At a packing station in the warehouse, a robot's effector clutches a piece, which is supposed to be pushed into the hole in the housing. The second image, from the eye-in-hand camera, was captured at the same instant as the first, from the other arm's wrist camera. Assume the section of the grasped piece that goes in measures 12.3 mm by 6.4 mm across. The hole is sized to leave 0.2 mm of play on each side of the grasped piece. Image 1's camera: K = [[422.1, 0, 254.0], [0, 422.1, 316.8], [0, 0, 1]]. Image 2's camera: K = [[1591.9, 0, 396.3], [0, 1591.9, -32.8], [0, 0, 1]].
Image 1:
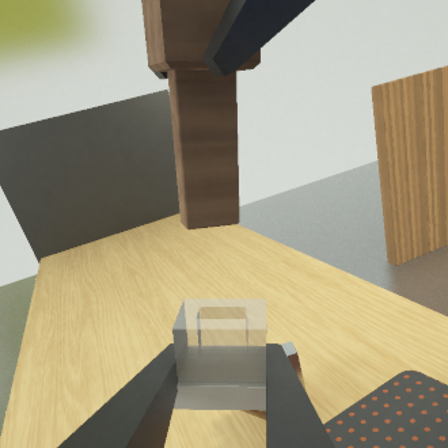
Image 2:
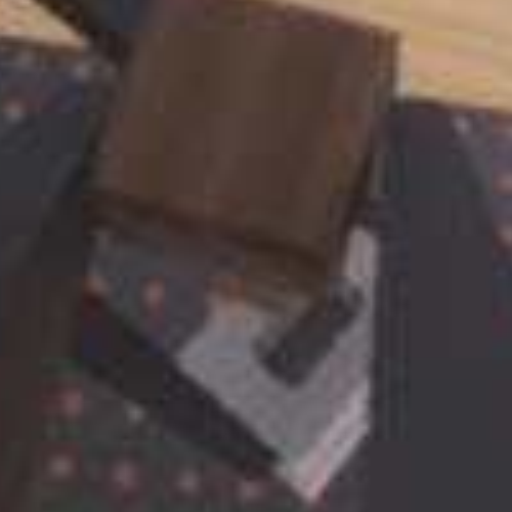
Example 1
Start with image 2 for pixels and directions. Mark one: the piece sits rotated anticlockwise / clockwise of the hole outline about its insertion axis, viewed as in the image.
anticlockwise
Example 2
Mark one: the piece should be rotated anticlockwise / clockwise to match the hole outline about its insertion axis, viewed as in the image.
clockwise
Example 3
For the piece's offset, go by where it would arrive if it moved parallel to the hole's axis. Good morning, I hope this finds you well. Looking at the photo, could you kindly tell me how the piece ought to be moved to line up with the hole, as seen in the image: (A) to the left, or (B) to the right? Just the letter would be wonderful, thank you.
B
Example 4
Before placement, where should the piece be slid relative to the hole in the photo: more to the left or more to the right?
It should be slid more to the right.
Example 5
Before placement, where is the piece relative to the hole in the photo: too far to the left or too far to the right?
It's too far to the left.
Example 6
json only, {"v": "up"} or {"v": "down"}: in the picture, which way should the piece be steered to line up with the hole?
{"v": "down"}
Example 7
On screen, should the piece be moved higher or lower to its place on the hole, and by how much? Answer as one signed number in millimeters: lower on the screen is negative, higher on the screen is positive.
-3 mm
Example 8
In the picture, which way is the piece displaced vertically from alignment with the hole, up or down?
Up
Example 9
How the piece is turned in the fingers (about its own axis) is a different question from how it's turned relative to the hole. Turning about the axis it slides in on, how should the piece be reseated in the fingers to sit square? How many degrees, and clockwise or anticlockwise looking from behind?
14 degrees anticlockwise
